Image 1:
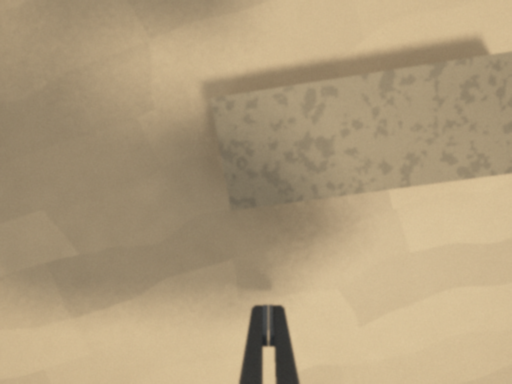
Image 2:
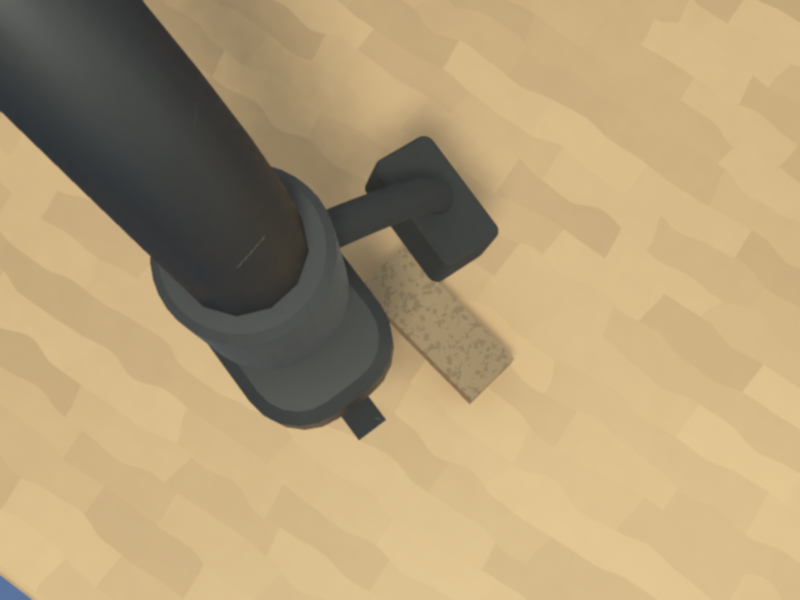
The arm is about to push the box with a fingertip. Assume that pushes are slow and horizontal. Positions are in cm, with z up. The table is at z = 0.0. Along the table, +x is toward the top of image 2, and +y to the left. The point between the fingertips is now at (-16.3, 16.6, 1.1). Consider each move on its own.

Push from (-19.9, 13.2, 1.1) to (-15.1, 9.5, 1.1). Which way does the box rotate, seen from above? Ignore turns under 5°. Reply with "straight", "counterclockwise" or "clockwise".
counterclockwise

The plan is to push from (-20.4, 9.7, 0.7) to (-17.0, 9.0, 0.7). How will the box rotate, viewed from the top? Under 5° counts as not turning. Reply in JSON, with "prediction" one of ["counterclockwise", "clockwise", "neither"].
{"prediction": "counterclockwise"}

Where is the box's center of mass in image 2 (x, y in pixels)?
(436, 325)

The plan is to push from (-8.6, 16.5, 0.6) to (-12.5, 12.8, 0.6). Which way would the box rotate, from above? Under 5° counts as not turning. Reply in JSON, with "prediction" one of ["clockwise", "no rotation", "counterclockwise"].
{"prediction": "no rotation"}

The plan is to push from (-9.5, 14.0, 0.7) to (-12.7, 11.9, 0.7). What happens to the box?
It slides along with almost no turn.

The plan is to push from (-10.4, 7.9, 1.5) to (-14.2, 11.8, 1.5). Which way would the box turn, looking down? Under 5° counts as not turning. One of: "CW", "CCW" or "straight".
CCW

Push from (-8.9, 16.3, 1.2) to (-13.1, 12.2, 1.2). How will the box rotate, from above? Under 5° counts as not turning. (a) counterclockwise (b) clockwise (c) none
c

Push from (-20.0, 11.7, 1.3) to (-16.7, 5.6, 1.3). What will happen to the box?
It slides, and turns counterclockwise by about 40° (seen from above).

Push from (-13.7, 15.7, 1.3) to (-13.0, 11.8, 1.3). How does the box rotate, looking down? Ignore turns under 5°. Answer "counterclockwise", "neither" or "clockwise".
clockwise

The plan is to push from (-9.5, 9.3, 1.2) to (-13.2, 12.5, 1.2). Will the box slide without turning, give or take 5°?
No

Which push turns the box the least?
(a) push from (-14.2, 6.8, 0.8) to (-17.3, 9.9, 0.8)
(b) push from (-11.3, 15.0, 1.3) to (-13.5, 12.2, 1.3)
(b)

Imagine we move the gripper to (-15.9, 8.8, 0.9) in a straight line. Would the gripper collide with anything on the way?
Yes

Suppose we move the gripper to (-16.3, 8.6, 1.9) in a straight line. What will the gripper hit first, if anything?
The box
